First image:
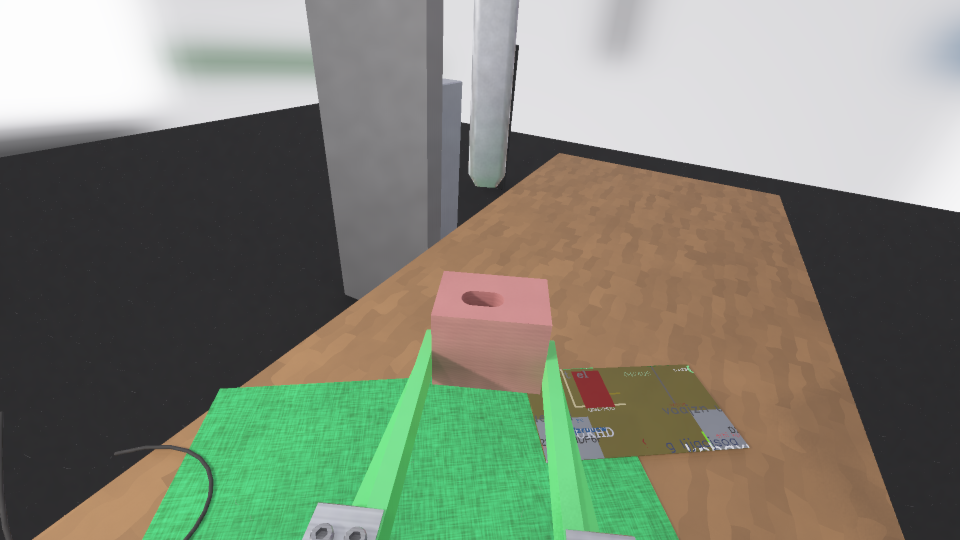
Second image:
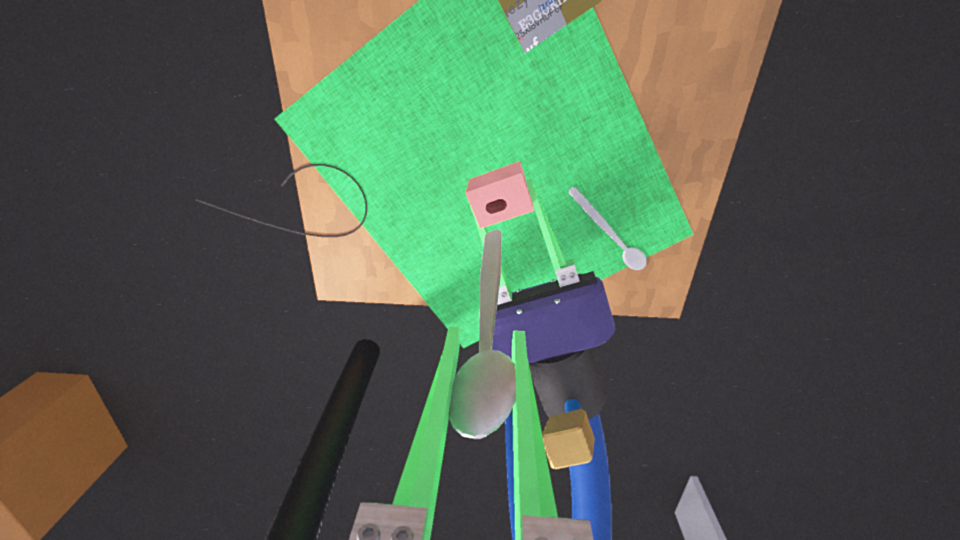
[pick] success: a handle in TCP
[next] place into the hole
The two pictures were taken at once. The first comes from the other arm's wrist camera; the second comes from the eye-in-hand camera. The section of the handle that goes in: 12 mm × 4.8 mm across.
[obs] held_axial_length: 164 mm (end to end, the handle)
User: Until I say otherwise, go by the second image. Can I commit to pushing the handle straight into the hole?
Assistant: Yes. It's lined up and straight, so slide it straight in.
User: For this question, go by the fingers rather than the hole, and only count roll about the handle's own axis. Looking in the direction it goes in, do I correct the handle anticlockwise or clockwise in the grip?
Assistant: clockwise
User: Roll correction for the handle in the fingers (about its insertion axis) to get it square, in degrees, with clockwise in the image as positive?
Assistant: 23°
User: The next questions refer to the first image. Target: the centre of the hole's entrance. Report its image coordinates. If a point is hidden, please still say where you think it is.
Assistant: (483, 298)
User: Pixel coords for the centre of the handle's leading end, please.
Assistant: (486, 185)
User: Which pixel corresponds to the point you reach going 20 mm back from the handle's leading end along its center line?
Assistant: (489, 123)
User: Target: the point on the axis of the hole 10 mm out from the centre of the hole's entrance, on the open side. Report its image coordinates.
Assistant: (484, 277)
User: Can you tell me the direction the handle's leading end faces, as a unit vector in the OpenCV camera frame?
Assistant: [-0.05, 0.85, 0.53]
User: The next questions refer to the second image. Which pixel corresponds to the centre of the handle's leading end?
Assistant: (493, 232)
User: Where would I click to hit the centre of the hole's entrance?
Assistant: (496, 206)
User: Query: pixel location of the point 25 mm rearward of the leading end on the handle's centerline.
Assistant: (492, 248)
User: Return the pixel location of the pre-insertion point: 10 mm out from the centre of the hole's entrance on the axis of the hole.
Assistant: (495, 211)
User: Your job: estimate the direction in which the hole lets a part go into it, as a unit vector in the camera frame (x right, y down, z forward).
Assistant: [0.06, -0.48, 0.88]
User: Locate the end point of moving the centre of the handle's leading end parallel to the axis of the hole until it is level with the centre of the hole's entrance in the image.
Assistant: (494, 208)
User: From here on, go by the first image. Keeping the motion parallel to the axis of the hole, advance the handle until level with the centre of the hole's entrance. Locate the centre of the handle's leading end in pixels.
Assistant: (479, 300)
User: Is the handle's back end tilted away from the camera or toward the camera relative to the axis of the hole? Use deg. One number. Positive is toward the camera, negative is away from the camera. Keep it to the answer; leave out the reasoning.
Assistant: 0
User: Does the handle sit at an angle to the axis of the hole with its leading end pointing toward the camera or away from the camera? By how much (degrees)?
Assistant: 0 degrees
